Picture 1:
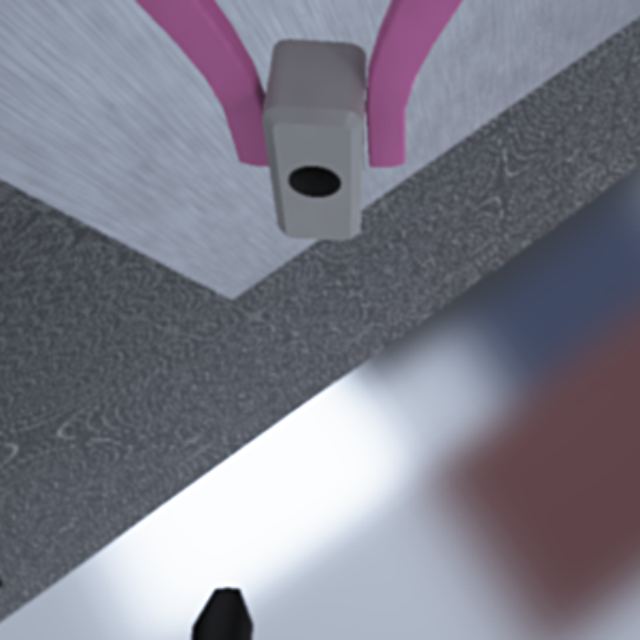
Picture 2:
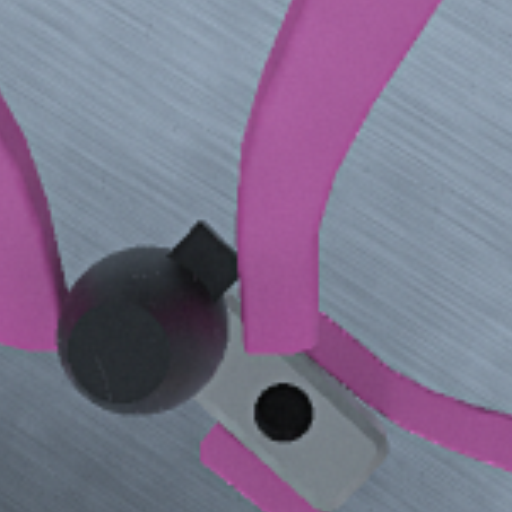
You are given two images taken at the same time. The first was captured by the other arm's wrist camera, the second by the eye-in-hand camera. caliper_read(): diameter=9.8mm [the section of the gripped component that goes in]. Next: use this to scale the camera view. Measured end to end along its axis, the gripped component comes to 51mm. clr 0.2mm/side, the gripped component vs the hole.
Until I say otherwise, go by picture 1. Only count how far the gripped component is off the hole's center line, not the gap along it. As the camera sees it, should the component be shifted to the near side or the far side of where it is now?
the near side
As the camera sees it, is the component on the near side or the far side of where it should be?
the far side
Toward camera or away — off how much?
24.5 mm away from the camera.
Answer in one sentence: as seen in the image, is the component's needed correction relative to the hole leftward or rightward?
Its needed correction is rightward.
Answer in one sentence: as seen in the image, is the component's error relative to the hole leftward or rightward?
Its error is leftward.
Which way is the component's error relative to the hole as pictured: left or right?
Left
